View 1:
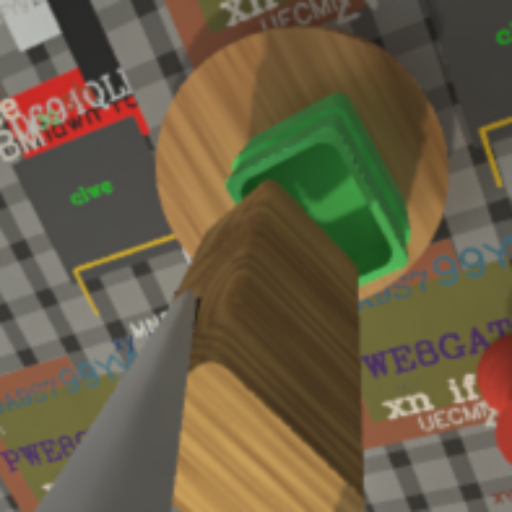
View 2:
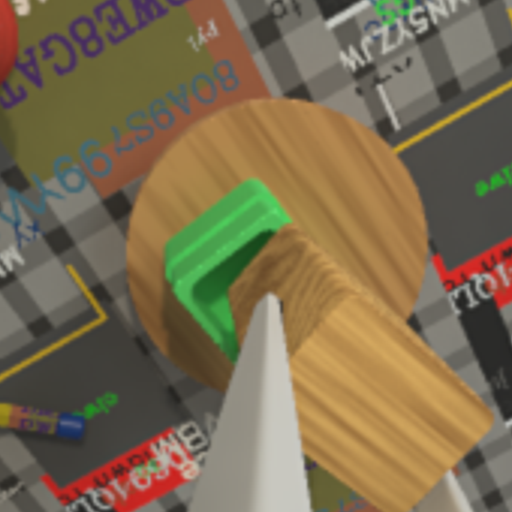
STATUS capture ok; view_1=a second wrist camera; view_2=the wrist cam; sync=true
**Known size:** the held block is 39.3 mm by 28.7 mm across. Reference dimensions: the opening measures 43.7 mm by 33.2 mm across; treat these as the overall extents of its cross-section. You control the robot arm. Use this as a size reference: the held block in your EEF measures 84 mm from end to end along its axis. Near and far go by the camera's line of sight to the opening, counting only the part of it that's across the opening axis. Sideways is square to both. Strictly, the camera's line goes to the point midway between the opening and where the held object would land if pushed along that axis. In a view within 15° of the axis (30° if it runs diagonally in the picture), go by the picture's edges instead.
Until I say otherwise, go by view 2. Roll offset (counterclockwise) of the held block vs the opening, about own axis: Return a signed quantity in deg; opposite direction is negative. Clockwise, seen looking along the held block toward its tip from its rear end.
12
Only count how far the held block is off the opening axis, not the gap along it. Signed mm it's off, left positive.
-10.8 mm
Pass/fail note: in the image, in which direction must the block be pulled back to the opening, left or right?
Left
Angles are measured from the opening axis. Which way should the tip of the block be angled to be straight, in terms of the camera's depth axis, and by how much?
Toward the camera, 4°
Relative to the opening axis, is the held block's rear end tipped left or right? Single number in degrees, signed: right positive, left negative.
0
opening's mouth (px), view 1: (316, 223)
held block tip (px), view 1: (280, 253)
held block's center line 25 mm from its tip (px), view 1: (271, 297)
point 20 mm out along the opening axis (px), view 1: (310, 248)
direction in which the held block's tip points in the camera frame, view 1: [0.13, -0.36, 0.92]
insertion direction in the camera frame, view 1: [0.16, -0.30, 0.94]
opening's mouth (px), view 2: (271, 311)
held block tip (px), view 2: (306, 300)
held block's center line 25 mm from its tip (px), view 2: (321, 324)
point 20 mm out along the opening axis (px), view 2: (281, 334)
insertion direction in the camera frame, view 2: [-0.15, -0.40, 0.90]
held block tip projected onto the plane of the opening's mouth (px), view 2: (299, 289)
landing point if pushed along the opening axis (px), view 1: (285, 239)
